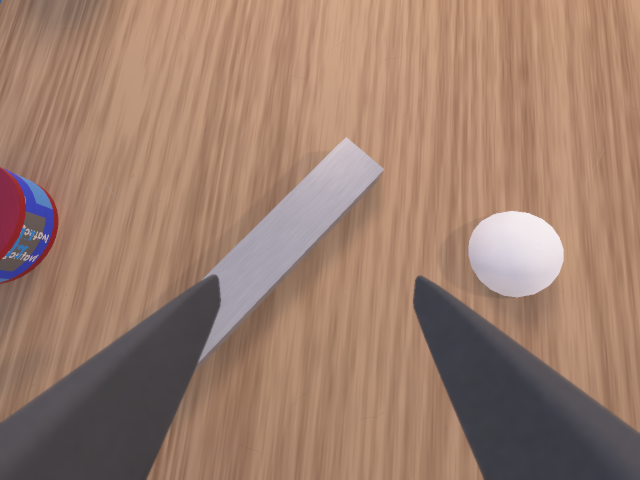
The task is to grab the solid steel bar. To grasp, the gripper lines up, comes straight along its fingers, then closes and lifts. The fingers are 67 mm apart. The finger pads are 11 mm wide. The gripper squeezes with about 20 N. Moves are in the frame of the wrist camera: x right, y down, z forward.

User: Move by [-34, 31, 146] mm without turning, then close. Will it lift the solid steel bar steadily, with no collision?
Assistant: No.
